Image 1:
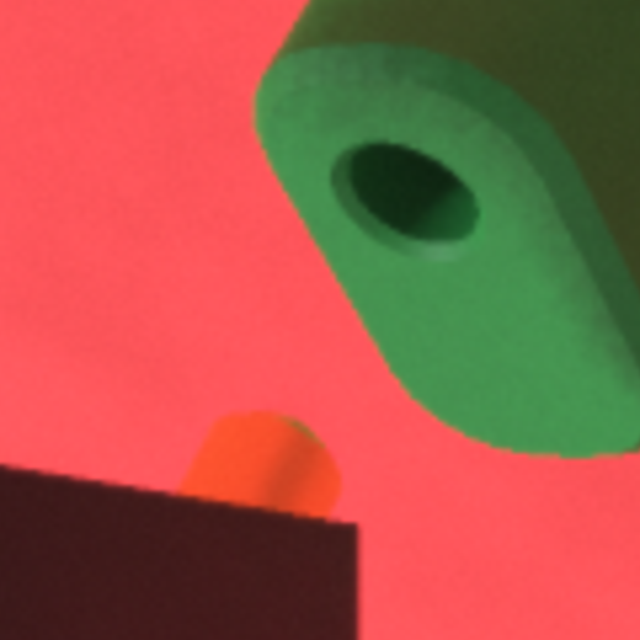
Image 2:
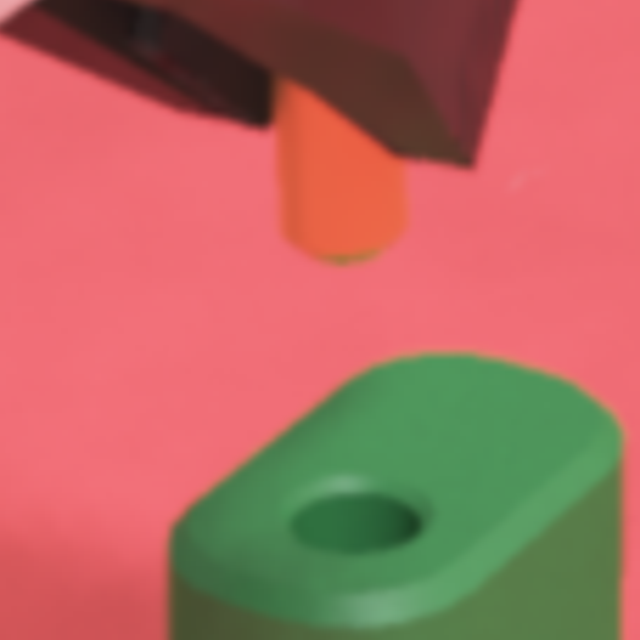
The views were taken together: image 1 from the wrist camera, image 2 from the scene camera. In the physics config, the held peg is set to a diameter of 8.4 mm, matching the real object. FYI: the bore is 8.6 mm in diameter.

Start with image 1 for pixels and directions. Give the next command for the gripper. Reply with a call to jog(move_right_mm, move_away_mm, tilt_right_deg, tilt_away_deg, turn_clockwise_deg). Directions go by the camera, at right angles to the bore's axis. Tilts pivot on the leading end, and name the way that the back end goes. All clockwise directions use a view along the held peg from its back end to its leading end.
jog(-0.6, 0.4, -1, 2, 0)

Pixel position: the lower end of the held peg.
(285, 442)

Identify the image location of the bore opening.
(408, 202)

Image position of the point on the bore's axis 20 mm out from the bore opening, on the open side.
(268, 450)

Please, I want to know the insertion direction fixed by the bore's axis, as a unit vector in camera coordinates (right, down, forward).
[0.44, -0.78, 0.46]

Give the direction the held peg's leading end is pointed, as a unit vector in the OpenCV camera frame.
[0.41, -0.78, 0.48]

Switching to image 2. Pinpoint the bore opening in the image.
(355, 514)

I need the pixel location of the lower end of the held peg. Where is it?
(345, 245)

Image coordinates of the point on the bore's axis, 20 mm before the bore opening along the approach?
(353, 238)

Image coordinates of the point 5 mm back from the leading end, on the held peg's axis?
(341, 175)

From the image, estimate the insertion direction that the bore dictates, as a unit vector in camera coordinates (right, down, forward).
[0.00, 0.93, 0.36]

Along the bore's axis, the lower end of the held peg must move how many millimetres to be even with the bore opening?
19.2 mm

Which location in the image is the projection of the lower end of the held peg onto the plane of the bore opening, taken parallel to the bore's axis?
(347, 510)

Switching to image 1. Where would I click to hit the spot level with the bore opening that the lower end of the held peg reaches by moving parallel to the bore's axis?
(418, 204)
